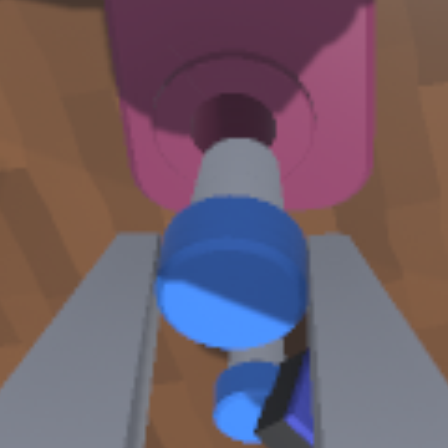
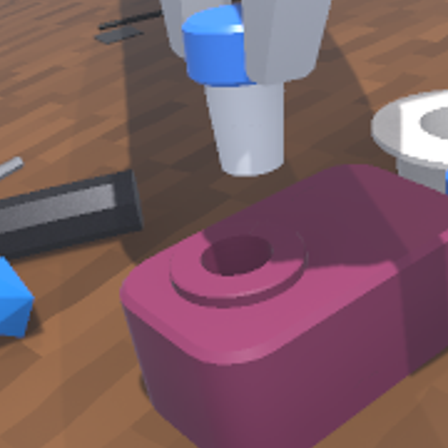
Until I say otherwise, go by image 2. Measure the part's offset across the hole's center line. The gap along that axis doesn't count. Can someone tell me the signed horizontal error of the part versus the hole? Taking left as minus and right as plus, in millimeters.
+5.3 mm
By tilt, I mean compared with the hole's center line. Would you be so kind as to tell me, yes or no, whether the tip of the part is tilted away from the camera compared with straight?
No
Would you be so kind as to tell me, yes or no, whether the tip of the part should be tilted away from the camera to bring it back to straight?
Yes
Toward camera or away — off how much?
1.5 mm away from the camera.
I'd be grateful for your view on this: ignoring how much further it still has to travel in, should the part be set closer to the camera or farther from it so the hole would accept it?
closer
